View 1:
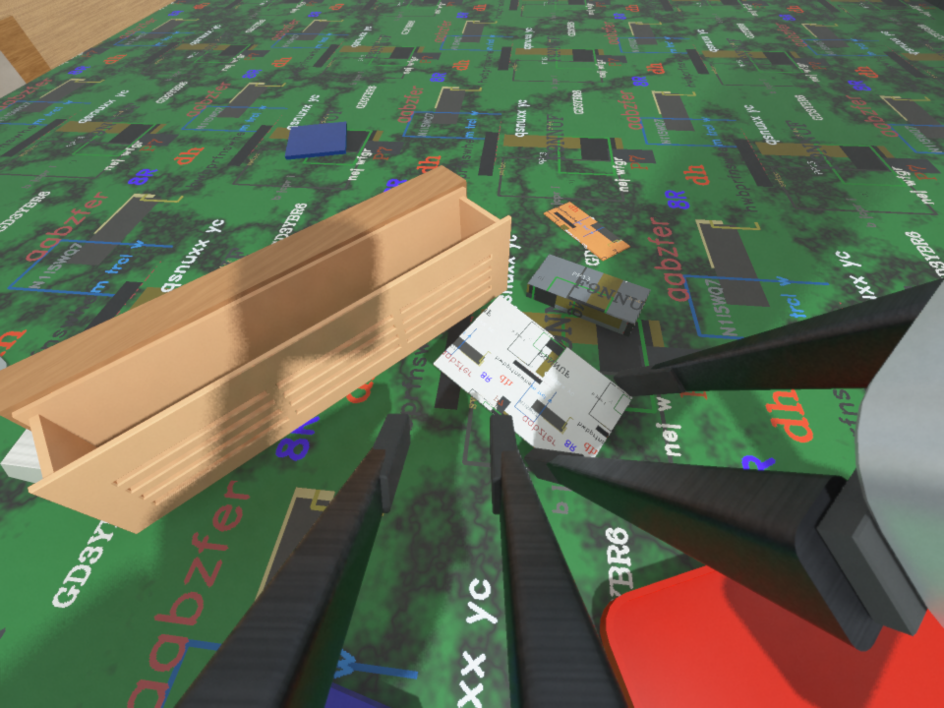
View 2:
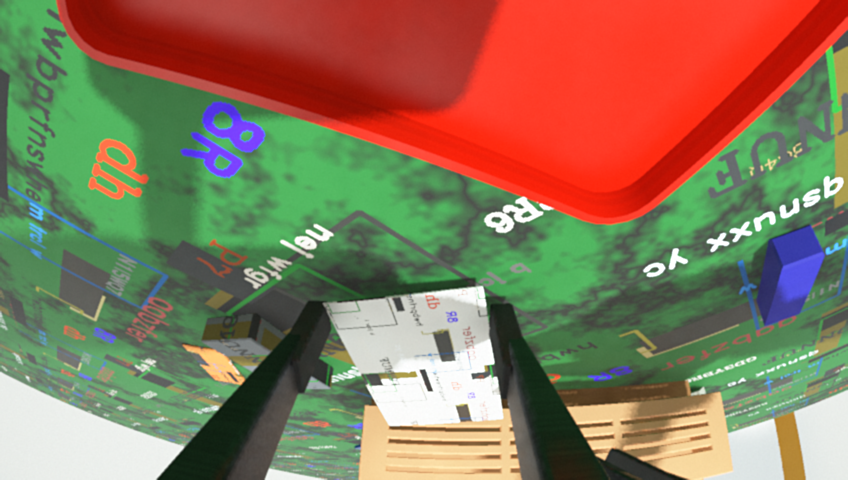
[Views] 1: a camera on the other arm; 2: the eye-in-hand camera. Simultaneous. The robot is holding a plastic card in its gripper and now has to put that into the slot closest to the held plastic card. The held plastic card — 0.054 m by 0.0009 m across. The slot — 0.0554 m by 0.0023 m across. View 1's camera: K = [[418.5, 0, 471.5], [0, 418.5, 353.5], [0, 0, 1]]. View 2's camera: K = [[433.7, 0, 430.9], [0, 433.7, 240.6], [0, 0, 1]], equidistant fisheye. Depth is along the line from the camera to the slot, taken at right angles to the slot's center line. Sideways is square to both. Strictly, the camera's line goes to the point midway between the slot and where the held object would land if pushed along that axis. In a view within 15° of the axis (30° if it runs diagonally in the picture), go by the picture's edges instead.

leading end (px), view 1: (468, 327)
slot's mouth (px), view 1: (451, 312)
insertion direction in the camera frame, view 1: [-0.65, -0.60, 0.46]
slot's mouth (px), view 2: (444, 428)
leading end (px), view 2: (445, 422)
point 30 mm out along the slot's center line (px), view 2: (445, 415)
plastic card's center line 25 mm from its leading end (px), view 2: (435, 395)
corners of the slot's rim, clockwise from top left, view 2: (389, 424), (499, 426), (500, 430), (389, 428)
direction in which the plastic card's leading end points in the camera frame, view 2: [0.19, 0.78, 0.59]
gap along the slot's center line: 13.3 mm
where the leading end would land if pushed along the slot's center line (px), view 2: (444, 427)
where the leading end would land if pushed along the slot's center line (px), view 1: (451, 313)
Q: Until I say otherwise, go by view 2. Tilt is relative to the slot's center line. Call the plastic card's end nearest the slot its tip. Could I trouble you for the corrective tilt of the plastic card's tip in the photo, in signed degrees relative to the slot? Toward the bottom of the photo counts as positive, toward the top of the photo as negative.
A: -16°
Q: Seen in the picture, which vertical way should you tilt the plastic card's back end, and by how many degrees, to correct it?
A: Down, 16°
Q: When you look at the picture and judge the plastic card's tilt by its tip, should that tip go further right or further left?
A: The tip should go further left.
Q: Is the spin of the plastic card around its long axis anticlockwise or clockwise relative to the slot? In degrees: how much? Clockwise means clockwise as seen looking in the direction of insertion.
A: 1 deg anticlockwise
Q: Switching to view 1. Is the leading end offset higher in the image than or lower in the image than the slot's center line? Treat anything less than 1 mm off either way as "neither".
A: neither
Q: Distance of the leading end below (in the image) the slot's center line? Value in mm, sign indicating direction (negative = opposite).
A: +0.1
